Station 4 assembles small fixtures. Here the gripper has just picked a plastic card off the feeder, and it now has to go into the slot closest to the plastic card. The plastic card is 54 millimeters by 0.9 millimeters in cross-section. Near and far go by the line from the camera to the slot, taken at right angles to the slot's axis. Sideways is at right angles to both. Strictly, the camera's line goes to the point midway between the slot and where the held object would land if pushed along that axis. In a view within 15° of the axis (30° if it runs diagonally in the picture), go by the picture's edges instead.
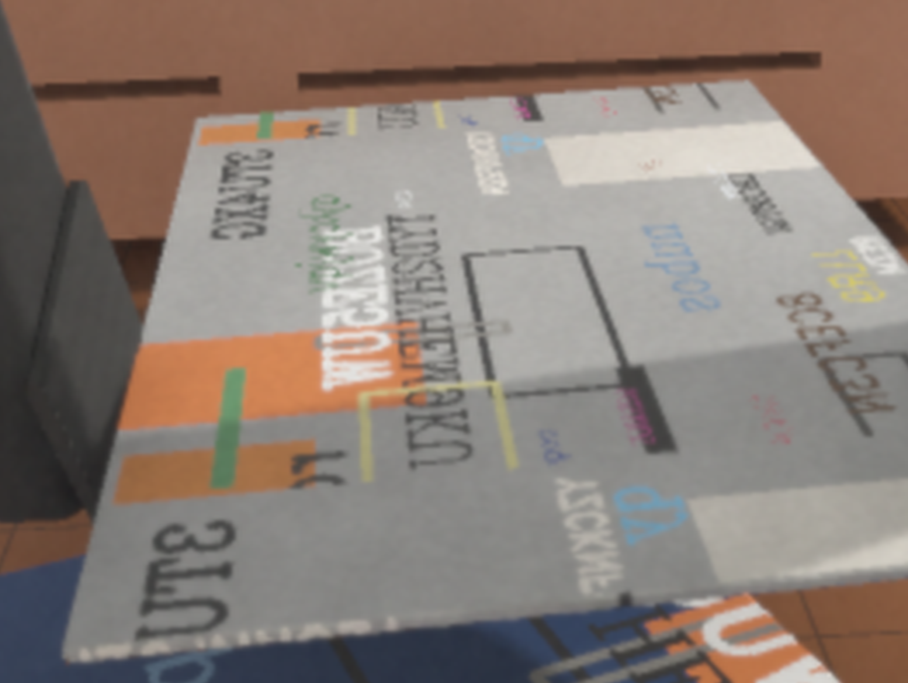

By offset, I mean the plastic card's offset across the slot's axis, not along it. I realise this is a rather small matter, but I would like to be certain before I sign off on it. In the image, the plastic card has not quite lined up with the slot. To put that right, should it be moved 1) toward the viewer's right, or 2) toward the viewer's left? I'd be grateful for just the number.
1
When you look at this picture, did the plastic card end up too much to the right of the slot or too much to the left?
left
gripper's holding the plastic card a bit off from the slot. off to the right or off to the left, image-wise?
to the left
